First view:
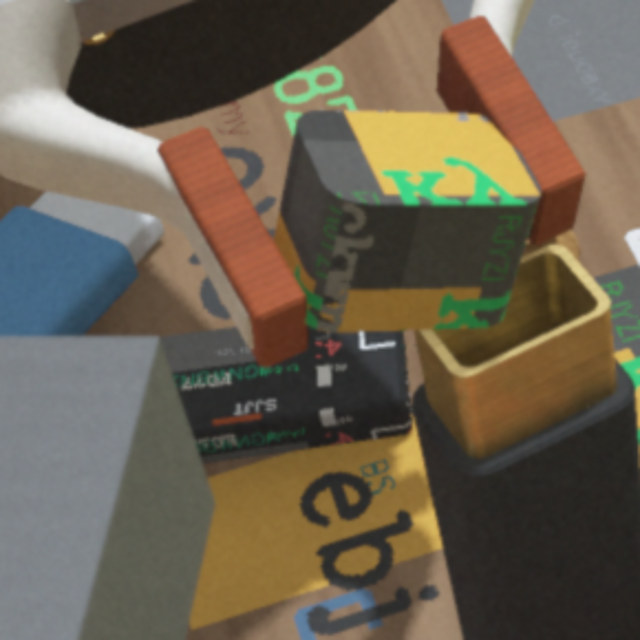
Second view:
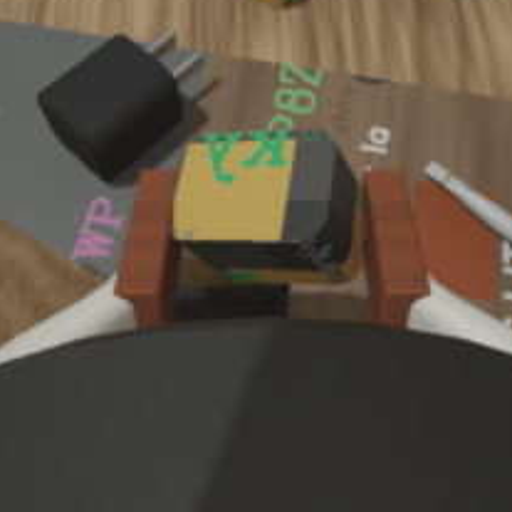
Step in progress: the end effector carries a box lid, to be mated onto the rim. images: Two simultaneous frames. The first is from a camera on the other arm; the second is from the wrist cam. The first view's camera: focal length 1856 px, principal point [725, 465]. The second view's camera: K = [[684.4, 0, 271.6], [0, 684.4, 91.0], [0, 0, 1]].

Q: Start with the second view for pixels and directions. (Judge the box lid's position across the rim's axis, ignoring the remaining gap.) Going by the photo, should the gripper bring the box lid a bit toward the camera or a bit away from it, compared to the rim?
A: A bit away from the camera, 5.8 mm.
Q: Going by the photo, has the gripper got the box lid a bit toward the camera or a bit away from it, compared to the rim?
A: A bit toward the camera, 5.8 mm.
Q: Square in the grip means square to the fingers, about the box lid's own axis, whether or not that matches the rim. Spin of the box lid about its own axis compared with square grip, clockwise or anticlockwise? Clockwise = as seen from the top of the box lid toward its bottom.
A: clockwise
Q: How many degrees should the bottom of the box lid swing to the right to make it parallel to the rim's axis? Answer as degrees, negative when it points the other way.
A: -21
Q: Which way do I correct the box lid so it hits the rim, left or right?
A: left
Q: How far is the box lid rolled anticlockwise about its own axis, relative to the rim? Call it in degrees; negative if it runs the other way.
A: -10
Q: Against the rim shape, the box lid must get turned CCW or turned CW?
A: CCW
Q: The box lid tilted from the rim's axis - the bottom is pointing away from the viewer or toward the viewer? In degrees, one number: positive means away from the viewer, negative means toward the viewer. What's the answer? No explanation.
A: -3
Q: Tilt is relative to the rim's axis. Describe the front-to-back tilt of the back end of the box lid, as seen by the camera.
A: Leaning away from the camera
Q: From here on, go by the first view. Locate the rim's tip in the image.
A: [510, 308]
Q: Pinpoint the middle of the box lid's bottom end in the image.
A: [388, 284]
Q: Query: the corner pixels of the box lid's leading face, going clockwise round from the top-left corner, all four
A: [263, 239], [465, 238], [513, 328], [303, 335]
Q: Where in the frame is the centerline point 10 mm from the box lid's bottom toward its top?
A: [406, 214]
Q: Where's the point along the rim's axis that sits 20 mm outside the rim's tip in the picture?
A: [491, 183]
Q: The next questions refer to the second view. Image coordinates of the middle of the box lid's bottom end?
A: [291, 232]
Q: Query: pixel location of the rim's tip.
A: [219, 221]
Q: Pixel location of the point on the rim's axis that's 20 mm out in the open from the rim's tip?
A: [210, 167]
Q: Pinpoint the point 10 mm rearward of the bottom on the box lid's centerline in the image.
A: [268, 206]
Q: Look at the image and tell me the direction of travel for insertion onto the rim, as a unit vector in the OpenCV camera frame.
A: [0.00, 0.56, 0.83]
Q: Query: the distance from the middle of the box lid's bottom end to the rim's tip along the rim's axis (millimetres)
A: 7.0
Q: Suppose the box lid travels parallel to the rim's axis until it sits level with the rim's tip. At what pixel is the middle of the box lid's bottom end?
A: [290, 248]
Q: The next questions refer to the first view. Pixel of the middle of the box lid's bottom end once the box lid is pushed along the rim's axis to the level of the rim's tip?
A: [398, 326]
